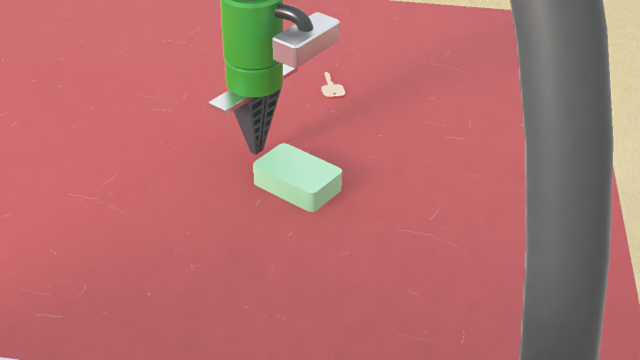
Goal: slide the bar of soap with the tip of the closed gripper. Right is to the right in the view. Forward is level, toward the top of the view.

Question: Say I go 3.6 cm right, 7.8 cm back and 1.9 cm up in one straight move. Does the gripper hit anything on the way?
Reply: Yes
